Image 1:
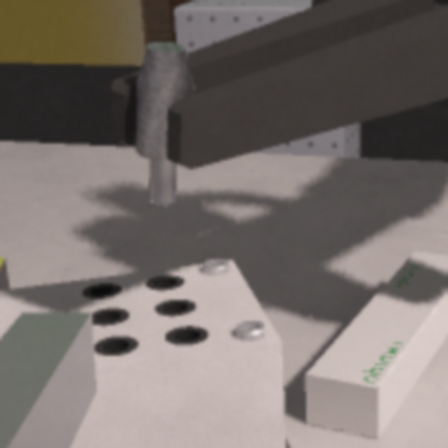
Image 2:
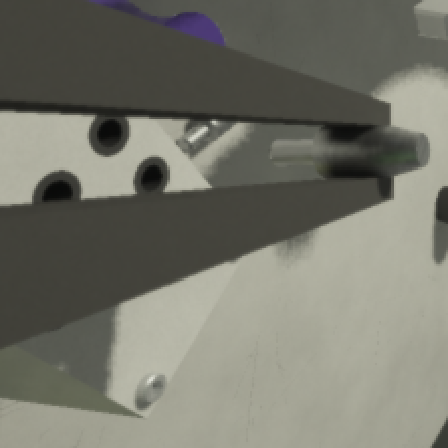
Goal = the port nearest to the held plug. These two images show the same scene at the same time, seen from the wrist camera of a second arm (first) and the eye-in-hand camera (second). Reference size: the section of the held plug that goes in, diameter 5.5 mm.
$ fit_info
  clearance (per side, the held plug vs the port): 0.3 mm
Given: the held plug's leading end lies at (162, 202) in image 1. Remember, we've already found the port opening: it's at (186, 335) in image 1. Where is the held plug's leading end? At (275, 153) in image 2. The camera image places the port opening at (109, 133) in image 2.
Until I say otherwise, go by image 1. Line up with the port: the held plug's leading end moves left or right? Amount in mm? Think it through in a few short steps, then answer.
Tip at (162, 202), port at (186, 335)
Gap along the axis ≈ 32.1 mm
Pushed straight in, it lands at (174, 342)
Its miss has a component of 12.6 px left
Scale that way ≈ 4.56 px/mm
Offset = 12.6 / 4.56 = 2.8 mm
=> 2.8 mm right
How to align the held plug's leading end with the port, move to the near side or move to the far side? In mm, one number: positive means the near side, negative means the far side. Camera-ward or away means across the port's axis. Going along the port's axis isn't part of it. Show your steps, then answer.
Image 1: tip at (162, 202), port at (186, 335)
Image 2: tip at (275, 153), port at (109, 133)
Let g be the gap along the axis, d the offset away from image 1's camera, and s the offset to the right in image 1
s ≈ -2.8 mm
In image 1 it looks 27.5 mm out along the axis: 0.9 g + 0.44 d = 27.5
In image 2 it looks 26.8 mm out along the axis: 0.75 g - 0.43 d - 0.5 s = 26.8
Solving: g = 32.1 mm, d = -3.1 mm
=> -3.1
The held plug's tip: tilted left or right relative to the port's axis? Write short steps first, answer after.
Tip at (162, 202)
30 mm back along its center line: (166, 55)
If it were straight, that would be at (148, 51)
The difference has a component of 17.0 px right
At about 5.32 px/mm, that's 17.0 / 5.32 = 3.2 mm
Its back end leans asin(3.2 / 30) = 6° that way, so its tip points left
=> Left
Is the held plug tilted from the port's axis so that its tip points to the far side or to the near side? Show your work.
If it were straight, the held plug would be seen about 72° from end-on
It's seen about 66° from end-on
Its back end leans 72 - 66 = 6° to the near side, so its tip points to the far side
=> Far side
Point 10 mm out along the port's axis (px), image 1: (183, 294)
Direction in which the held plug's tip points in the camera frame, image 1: [-0.09, 0.85, 0.52]
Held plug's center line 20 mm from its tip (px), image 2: (369, 151)
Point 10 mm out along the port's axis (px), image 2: (157, 139)
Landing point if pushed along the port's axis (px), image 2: (126, 133)
